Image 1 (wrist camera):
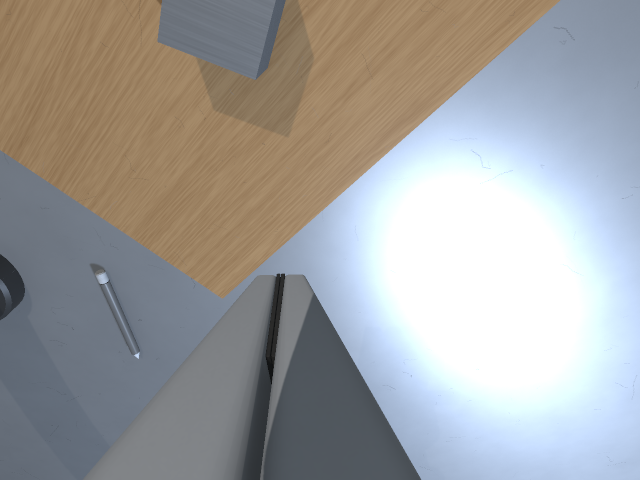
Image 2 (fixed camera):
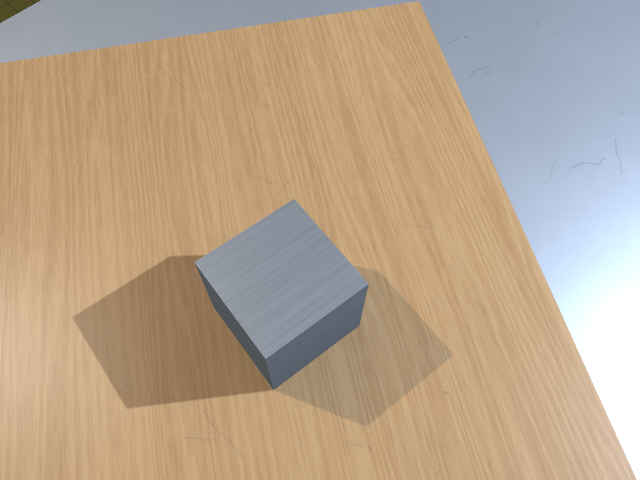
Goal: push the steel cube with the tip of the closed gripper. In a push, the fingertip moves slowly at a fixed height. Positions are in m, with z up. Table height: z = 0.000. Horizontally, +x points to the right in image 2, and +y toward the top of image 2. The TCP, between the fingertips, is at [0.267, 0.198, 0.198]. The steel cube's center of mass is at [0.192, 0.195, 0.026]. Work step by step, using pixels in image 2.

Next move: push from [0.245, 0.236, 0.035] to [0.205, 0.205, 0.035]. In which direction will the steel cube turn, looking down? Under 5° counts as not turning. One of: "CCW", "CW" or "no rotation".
Center of mass: [283, 296]
Path: [394, 211] to [312, 268]
The line of the push goes through the center of mass.
That leaves almost no lever to turn it.
Answer: no rotation
